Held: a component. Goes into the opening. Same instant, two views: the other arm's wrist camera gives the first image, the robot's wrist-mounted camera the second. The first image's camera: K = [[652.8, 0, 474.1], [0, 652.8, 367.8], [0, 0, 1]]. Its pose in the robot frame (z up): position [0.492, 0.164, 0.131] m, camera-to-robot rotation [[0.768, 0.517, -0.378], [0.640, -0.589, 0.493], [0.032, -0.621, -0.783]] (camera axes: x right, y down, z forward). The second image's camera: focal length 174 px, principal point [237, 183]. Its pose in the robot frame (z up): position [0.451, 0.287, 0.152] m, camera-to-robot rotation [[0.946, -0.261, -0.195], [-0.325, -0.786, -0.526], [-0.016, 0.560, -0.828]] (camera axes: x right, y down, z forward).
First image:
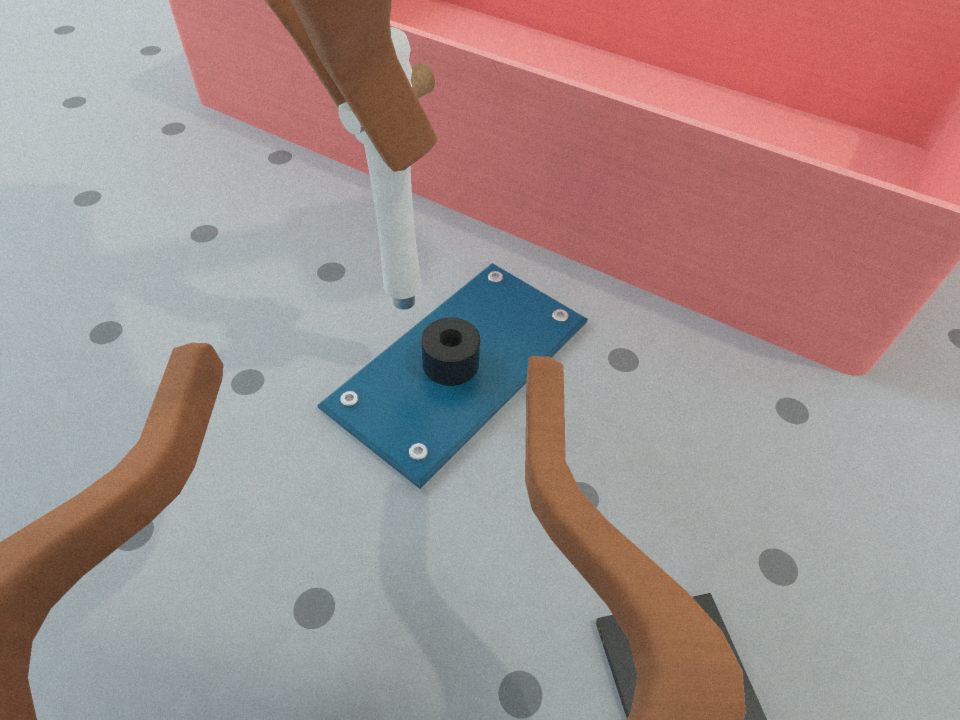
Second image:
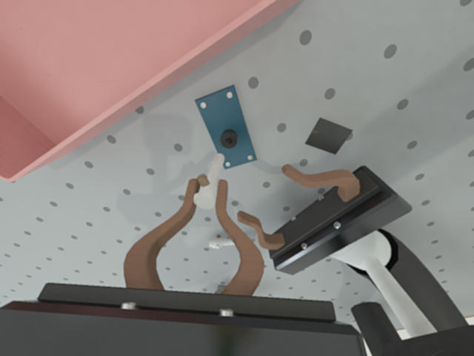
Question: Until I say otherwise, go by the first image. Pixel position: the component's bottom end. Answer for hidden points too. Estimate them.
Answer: [404, 302]
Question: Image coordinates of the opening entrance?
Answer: [450, 337]
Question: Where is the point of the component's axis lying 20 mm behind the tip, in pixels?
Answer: [396, 231]
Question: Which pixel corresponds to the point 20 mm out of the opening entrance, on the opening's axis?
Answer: [451, 276]
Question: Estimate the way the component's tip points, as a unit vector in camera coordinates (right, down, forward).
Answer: [0.00, 0.64, 0.77]
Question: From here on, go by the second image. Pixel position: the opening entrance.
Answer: [228, 140]
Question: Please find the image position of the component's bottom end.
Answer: [220, 155]
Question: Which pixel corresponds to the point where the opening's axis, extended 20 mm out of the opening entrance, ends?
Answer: [227, 150]
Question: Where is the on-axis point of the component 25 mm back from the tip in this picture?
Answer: [215, 171]
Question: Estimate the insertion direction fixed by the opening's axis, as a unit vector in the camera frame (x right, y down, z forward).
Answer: [0.02, -0.56, 0.83]
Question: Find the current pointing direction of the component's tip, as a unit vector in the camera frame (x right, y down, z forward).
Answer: [0.06, -0.57, 0.82]
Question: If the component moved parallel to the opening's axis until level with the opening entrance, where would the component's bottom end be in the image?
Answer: [221, 150]
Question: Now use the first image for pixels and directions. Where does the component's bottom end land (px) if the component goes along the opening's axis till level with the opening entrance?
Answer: [406, 332]
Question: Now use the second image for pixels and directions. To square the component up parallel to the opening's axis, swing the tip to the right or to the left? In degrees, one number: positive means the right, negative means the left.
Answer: -2
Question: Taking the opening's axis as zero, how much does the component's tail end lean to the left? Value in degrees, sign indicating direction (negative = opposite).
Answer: 2
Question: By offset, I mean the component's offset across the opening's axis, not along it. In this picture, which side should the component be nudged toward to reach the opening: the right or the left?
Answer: It should be nudged toward the right.
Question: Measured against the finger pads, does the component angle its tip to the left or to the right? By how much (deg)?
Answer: 0°
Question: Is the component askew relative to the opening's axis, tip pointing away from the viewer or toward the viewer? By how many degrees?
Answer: 1° toward
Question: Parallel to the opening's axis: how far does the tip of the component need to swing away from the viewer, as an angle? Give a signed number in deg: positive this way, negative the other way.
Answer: 1
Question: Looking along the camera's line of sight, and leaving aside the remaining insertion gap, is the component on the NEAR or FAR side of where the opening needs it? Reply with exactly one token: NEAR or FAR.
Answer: FAR
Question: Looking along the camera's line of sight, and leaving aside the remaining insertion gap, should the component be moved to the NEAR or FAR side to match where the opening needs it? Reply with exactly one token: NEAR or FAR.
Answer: NEAR
